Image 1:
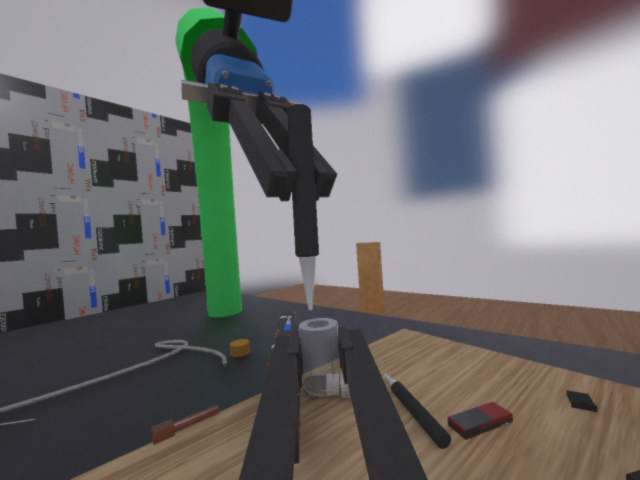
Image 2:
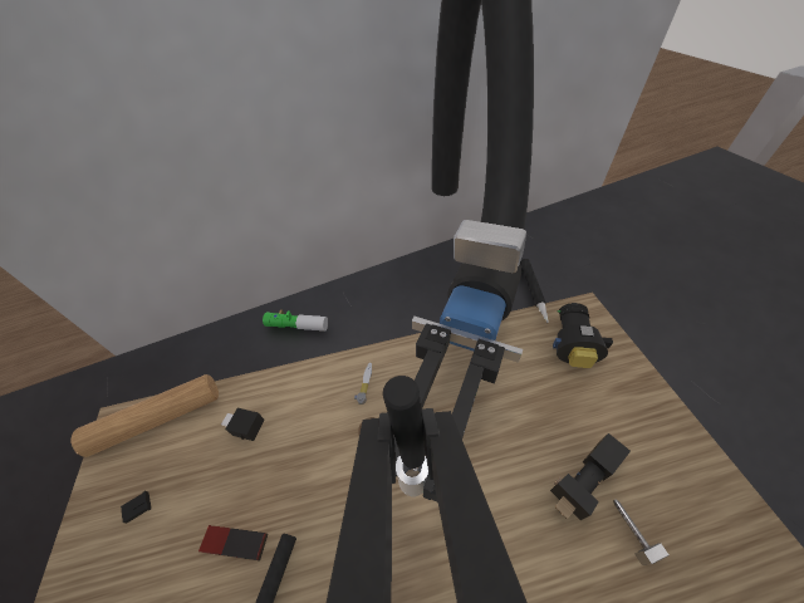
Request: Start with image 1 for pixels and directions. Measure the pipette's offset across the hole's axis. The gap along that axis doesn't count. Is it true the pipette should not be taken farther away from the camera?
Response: Yes

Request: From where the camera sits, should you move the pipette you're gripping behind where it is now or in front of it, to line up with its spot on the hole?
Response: In front

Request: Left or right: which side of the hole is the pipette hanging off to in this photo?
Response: left

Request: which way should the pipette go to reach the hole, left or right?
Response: right

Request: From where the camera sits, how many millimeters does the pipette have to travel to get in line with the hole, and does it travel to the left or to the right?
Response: 3.4 mm, to the right

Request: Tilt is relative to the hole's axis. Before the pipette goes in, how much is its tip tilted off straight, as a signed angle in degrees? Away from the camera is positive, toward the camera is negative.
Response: -2°

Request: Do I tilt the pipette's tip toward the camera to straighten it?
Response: No.

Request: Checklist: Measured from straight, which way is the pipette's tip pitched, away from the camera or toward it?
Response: The tip is pitched 2° toward the camera.
